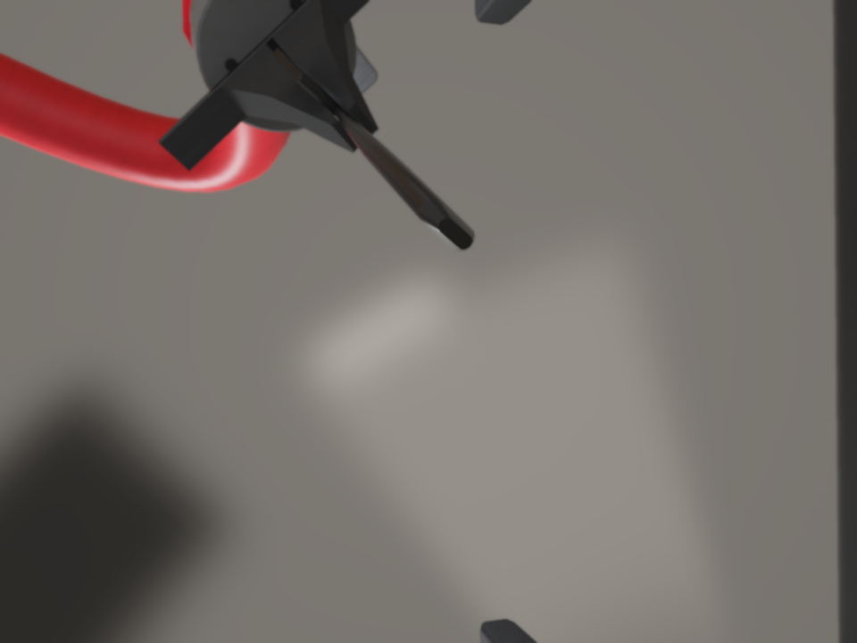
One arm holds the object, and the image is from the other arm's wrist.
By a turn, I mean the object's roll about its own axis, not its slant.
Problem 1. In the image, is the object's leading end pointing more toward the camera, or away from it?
Toward
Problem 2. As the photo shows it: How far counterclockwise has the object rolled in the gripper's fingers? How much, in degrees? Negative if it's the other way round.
7
